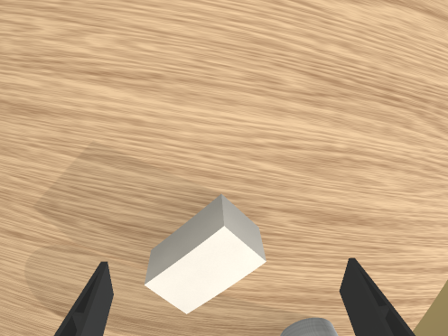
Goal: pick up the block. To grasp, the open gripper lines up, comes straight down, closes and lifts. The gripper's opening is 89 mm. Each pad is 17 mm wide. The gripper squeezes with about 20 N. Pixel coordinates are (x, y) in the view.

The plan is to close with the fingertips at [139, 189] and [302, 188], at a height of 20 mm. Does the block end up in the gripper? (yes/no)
no
